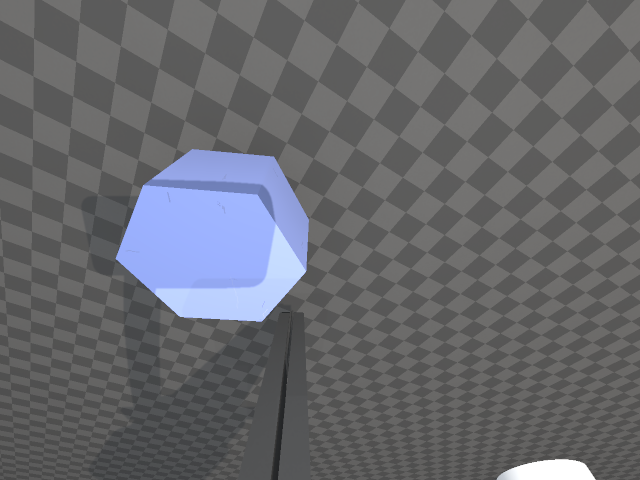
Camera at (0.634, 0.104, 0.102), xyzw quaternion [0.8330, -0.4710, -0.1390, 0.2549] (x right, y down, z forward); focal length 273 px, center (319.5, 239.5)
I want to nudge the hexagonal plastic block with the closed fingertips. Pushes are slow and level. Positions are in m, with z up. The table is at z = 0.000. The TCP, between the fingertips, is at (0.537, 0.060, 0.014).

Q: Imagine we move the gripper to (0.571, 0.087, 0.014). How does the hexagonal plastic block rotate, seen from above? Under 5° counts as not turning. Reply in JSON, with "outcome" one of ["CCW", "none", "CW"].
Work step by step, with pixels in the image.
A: The push goes from (292, 319) to (273, 246).
In the image, it goes mostly up.
The center of mass is at (227, 236). Projected to the push's height, it's at (229, 231).
The push's line passes right of the center of mass.
Pushing up, right of the center of mass, turns it counterclockwise.
Answer: {"outcome": "CCW"}

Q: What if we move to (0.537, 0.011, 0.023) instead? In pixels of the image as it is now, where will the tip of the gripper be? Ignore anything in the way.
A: (377, 367)

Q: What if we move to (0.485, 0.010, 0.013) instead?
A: (324, 392)

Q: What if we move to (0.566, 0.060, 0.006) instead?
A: (323, 270)

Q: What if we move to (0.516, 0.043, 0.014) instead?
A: (302, 352)

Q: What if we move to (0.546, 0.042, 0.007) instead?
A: (333, 309)
